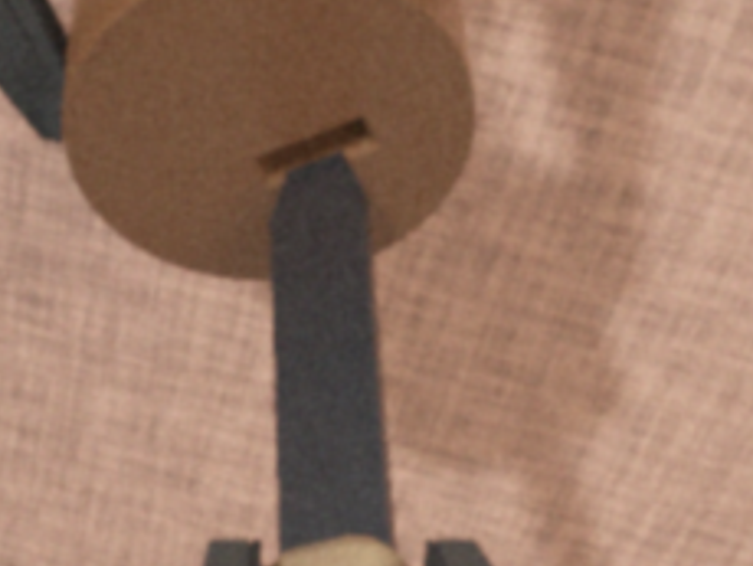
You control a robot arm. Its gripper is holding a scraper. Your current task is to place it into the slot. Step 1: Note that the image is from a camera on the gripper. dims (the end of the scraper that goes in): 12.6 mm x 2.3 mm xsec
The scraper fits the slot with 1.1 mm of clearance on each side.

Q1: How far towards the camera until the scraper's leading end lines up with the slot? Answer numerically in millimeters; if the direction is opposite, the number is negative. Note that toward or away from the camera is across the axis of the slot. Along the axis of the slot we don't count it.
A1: 0.5
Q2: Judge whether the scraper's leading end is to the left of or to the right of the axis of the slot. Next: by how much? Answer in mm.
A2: right, 0.2 mm
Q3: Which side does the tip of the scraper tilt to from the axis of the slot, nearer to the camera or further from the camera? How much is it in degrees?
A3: 0 degrees
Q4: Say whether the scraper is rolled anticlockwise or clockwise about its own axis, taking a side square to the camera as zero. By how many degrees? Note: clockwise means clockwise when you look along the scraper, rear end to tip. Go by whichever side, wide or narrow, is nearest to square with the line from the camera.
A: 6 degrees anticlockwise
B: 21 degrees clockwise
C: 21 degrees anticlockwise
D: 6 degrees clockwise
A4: C
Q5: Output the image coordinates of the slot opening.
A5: (314, 153)
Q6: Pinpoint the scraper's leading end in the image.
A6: (316, 163)
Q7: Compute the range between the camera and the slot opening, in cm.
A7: 16.2 cm
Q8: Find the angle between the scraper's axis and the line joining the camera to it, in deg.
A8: 44 degrees
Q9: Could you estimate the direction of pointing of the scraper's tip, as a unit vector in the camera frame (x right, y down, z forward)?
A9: [0.00, -0.88, 0.48]
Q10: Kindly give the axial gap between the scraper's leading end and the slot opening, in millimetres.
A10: 1.3 mm
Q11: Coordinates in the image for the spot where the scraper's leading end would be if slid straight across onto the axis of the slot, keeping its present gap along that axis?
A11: (314, 161)
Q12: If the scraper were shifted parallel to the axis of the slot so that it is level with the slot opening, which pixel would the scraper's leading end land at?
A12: (315, 156)
